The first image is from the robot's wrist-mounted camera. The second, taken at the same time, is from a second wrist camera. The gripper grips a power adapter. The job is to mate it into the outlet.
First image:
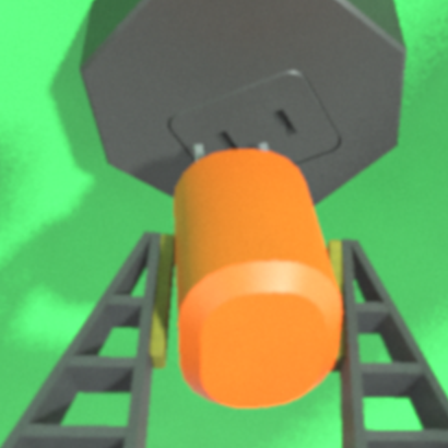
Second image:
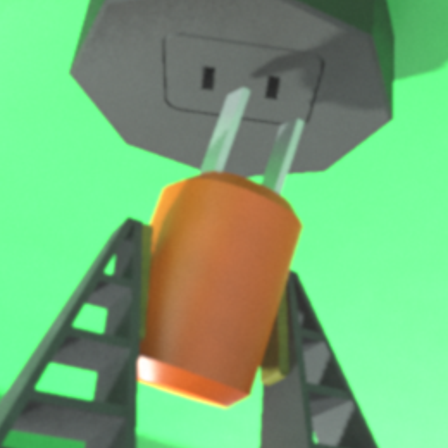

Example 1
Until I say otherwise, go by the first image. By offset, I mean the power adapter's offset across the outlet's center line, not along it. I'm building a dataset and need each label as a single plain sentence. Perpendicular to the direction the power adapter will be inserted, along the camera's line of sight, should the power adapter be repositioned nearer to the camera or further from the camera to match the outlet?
It should be repositioned nearer to the camera.
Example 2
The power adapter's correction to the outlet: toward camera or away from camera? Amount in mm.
Toward camera, 2.1 mm.
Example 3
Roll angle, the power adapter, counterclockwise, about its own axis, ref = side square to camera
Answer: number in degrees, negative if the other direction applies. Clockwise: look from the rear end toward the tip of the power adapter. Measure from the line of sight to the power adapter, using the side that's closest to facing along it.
-9
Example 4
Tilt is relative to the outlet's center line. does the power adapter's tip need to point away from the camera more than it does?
no
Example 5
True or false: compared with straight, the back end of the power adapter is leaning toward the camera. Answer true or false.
true
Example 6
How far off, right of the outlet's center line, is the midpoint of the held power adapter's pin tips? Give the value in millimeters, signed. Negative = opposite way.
-5.2
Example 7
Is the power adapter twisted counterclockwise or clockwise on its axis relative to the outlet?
Clockwise
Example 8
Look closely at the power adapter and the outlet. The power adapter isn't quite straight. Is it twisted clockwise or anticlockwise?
clockwise
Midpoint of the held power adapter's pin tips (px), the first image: (230, 156)
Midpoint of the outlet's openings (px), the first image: (256, 133)
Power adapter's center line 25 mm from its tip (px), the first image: (242, 229)
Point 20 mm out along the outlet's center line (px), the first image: (259, 208)
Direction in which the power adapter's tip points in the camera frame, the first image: [-0.17, -0.55, 0.82]
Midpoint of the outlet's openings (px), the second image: (240, 83)
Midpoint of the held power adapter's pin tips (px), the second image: (266, 106)
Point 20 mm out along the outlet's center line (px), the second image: (227, 171)
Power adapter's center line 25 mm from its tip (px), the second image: (225, 226)
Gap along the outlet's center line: 4.4 mm
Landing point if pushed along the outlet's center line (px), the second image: (268, 88)
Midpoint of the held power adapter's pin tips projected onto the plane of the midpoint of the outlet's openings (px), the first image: (230, 141)
